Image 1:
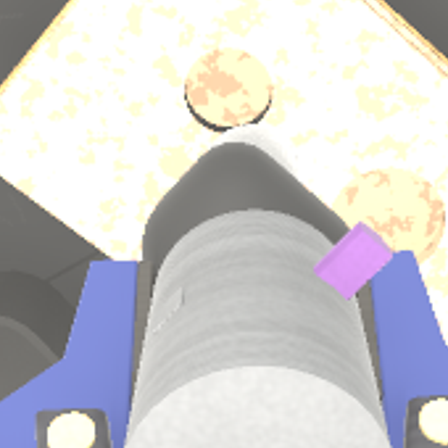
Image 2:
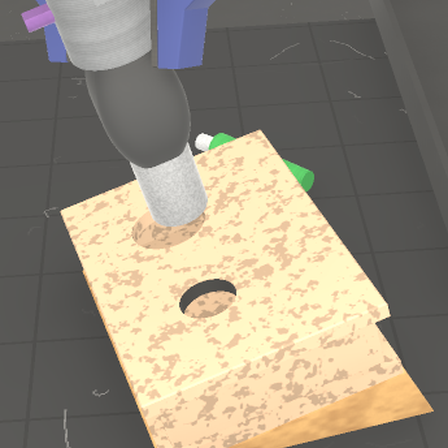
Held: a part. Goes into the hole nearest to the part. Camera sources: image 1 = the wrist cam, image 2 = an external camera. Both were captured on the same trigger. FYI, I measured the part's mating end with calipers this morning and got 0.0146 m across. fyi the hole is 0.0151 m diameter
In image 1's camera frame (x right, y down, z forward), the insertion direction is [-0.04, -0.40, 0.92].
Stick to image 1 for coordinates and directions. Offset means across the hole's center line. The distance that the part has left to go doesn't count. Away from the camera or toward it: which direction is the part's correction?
Toward the camera.

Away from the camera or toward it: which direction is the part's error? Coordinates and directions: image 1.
Away from the camera.

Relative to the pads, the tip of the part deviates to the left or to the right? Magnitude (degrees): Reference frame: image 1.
0 deg

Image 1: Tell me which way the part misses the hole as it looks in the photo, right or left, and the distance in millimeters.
Right, 3.8 millimeters

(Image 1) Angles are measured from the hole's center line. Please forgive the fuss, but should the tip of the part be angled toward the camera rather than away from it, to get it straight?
Yes

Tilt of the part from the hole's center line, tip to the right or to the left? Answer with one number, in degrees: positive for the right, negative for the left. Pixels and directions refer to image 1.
0
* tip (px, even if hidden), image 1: (251, 169)
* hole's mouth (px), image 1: (228, 91)
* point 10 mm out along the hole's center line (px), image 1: (227, 108)
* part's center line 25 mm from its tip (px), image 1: (252, 228)
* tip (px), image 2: (180, 208)
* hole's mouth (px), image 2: (207, 298)
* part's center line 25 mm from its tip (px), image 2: (149, 126)
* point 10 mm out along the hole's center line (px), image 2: (197, 268)
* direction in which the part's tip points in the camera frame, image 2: [0.28, 0.73, 0.63]
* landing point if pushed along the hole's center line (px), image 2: (206, 283)
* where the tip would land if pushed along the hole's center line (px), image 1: (250, 120)

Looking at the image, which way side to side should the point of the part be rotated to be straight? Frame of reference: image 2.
Left

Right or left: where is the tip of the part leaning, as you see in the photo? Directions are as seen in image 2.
right
